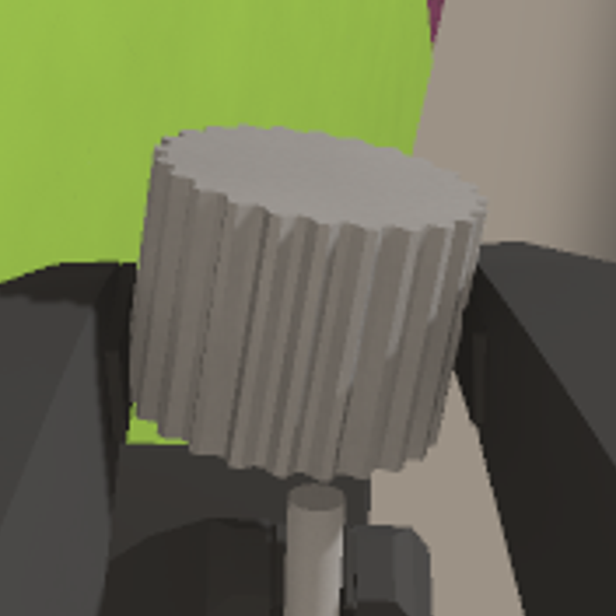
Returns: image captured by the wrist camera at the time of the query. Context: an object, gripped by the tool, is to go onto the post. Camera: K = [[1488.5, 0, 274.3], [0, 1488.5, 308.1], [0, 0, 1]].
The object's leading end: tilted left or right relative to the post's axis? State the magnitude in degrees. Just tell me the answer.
7° left
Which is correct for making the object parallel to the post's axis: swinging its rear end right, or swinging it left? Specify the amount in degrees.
7° left
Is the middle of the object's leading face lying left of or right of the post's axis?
Left
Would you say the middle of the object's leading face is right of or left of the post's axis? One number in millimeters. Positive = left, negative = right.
+3.7
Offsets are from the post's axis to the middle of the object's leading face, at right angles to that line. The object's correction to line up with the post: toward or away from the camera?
Away
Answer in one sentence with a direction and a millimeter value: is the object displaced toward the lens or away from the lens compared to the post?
It is displaced 2.9 mm toward the lens.
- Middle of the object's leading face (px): (281, 403)
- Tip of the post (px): (316, 497)
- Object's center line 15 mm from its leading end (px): (308, 250)
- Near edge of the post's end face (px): (316, 511)
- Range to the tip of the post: 14.5 cm
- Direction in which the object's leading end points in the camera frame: [-0.16, 0.92, 0.35]
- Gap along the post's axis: 11.1 mm
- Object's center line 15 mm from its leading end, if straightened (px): (286, 249)
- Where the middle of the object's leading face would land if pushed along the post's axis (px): (277, 510)
